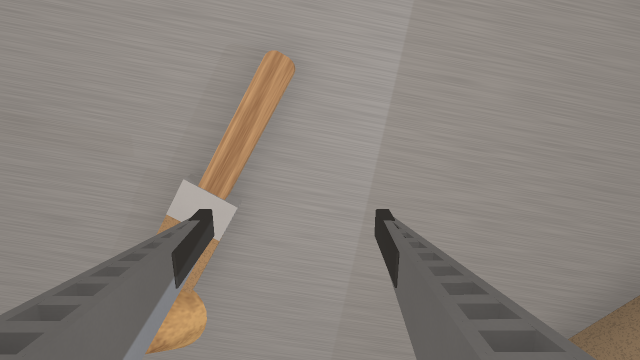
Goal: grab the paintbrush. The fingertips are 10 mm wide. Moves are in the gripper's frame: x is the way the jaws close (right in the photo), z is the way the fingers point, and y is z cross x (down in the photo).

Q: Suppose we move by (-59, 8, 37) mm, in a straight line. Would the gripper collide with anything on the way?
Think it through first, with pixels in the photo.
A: Path of the gripper's tip: (294, 222) to (193, 210)
Height above the table: 69 mm to 31 mm
Nothing is in the way.
Answer: No
